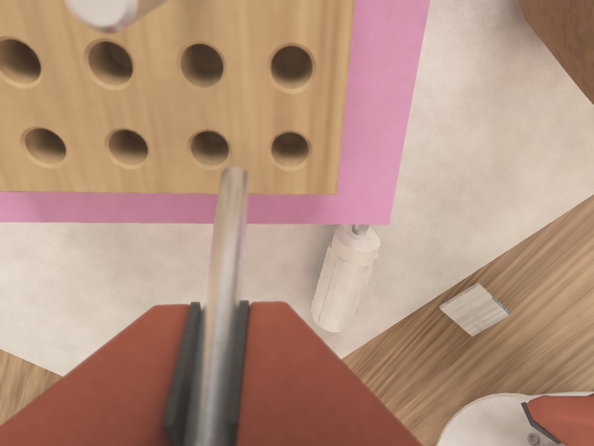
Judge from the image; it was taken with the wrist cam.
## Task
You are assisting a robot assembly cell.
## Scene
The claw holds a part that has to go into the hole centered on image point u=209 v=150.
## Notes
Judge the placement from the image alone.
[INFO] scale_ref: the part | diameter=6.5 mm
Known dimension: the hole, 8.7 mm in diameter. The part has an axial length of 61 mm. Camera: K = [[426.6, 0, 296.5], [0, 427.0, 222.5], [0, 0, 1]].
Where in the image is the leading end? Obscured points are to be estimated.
(235, 175)
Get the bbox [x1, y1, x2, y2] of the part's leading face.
[224, 166, 246, 183]
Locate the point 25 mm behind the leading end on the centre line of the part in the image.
(226, 265)
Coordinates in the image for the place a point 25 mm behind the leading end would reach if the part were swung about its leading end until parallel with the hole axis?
(223, 243)
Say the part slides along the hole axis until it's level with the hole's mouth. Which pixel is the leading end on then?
(237, 165)
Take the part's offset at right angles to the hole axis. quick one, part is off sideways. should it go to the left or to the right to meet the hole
to the left
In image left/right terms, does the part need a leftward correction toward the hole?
Yes
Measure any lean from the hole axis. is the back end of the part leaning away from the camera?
yes
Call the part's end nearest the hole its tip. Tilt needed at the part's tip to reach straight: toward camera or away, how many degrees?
Away, 12°
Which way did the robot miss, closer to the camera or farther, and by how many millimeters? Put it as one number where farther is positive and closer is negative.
+1.7 mm
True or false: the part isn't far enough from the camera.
False
